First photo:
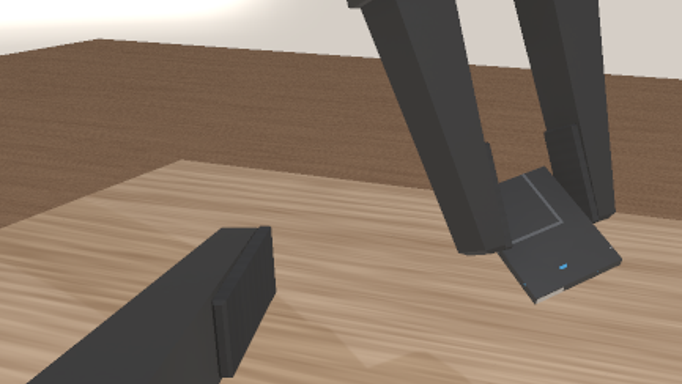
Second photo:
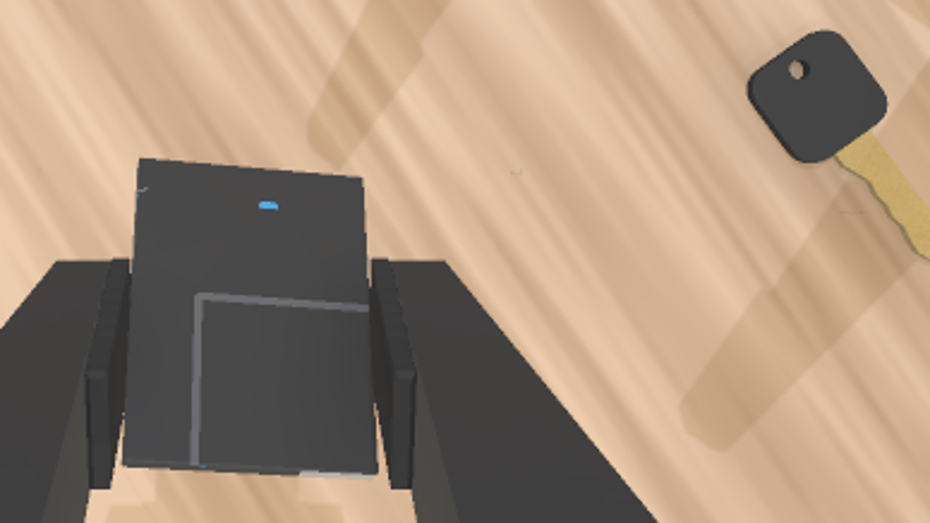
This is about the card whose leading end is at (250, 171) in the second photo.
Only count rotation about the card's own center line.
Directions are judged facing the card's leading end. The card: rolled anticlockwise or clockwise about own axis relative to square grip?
anticlockwise
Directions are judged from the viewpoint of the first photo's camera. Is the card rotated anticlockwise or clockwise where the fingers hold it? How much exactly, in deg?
10.0° anticlockwise
